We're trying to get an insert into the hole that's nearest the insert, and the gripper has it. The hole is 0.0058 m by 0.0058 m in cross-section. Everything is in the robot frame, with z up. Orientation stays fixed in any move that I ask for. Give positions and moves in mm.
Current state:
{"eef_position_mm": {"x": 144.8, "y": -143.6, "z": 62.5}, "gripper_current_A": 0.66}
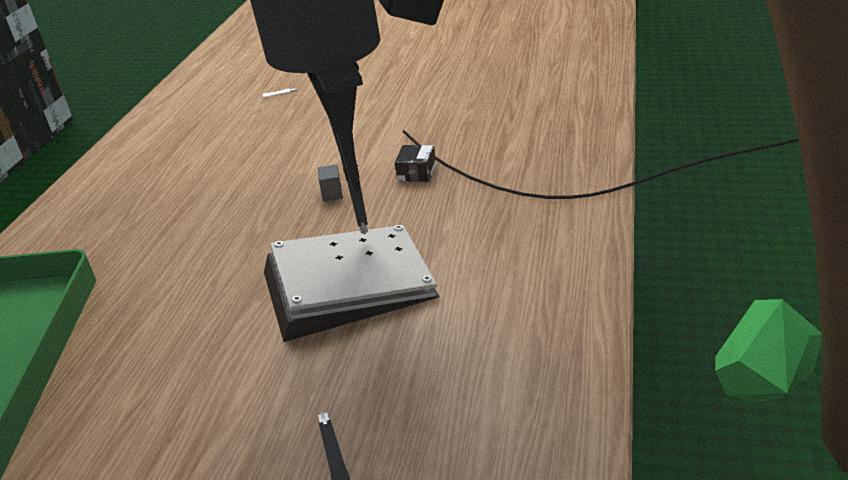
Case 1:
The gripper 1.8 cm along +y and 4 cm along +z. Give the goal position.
{"x": 144.8, "y": -125.6, "z": 102.5}
